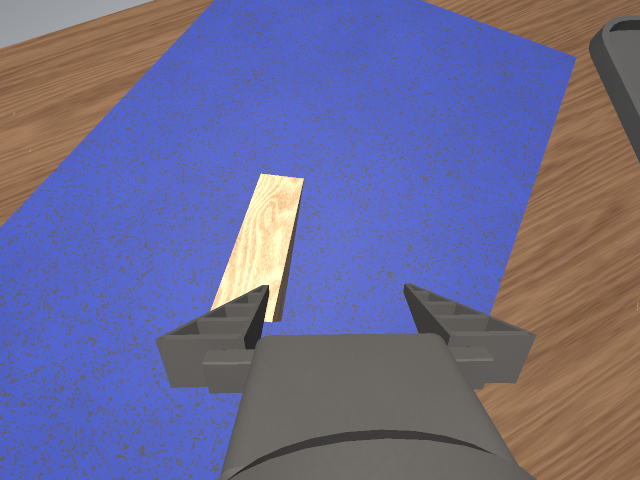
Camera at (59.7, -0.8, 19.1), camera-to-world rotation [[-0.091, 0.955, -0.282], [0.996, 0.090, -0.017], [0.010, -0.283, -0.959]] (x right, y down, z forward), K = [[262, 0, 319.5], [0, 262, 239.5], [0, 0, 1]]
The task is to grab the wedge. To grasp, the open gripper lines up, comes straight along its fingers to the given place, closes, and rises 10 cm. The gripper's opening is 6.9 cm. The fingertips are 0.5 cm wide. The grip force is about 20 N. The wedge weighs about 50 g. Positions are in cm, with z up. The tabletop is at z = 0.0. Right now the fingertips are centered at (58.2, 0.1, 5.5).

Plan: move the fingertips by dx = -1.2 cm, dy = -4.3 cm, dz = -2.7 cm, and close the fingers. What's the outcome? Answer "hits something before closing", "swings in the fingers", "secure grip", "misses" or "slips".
secure grip
